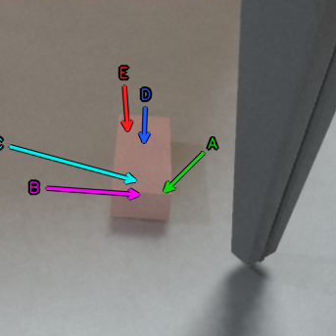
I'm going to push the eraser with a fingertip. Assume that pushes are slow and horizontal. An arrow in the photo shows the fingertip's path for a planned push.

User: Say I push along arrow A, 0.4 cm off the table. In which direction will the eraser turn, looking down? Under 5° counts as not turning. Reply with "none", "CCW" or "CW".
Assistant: CW
